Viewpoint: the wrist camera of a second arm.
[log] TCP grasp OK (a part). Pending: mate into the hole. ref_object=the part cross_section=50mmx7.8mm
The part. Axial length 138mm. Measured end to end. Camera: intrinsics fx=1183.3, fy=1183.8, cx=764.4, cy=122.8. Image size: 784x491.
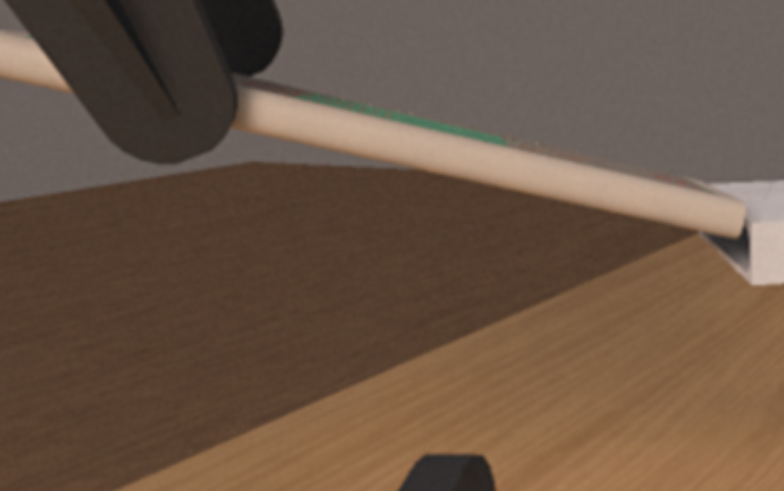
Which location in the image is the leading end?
(717, 207)

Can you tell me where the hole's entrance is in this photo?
(722, 230)

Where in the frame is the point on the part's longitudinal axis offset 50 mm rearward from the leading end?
(491, 156)

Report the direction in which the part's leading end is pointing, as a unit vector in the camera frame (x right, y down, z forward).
[0.94, 0.23, 0.26]

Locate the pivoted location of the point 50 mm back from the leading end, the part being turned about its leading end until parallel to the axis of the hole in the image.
(484, 219)

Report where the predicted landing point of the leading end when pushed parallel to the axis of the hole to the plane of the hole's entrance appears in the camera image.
(722, 207)

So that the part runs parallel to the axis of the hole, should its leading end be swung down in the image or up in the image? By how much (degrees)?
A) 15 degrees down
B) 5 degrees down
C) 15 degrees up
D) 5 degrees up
C

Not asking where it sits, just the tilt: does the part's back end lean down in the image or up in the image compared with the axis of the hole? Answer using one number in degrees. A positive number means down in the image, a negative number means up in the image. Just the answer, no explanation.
-15

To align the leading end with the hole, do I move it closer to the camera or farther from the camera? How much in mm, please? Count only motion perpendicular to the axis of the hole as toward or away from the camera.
Hard to tell from this view: somewhere between 4 mm closer and 6 mm farther. I'd look again from closer, or from another side.

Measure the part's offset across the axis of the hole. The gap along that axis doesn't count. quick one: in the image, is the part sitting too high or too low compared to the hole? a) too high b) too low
a

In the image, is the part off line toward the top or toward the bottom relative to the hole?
Toward the top

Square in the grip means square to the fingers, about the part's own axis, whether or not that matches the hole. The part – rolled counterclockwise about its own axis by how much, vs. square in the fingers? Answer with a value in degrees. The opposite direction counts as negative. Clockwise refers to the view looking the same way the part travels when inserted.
15

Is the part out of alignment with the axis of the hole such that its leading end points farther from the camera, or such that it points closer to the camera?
farther

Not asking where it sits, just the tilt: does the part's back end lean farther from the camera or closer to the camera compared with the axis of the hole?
closer

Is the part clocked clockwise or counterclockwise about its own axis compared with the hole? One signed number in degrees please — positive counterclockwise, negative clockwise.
2
